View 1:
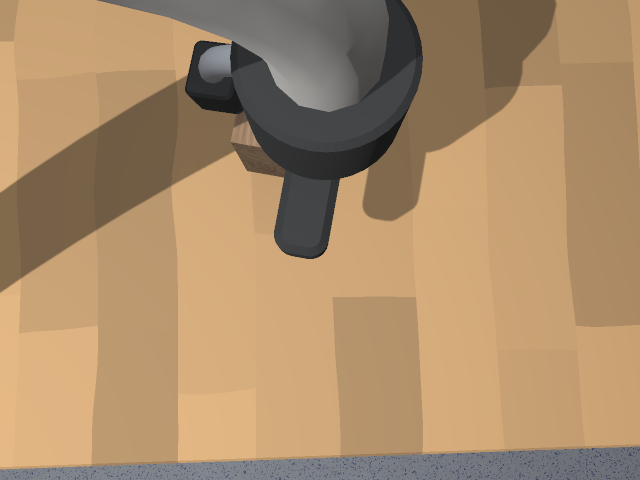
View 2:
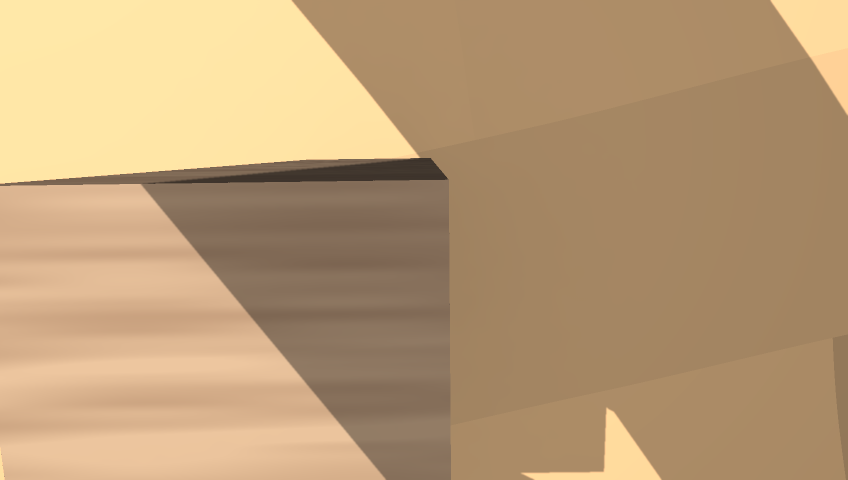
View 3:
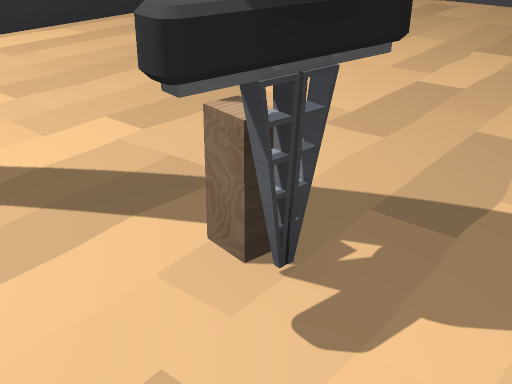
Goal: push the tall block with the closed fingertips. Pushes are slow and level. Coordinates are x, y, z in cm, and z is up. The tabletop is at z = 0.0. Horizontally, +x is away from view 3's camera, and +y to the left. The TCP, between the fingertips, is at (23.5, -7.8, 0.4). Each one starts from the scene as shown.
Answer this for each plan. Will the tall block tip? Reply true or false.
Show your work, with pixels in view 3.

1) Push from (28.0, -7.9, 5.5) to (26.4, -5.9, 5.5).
Center of mass: (241, 179)
Path: (283, 138) to (247, 149)
The push is 5.5 cm up, and the edge of the base is 1.1 cm past the center of mass.
Tipping takes table friction over about 0.2, and most tables have more.
Answer: true

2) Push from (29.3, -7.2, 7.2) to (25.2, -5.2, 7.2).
Center of mass: (241, 179)
Path: (271, 100) to (231, 125)
The push is 7.2 cm up, and the edge of the base is 1.3 cm past the center of mass.
Tipping takes table friction over about 0.2, and most tables have more.
Answer: true
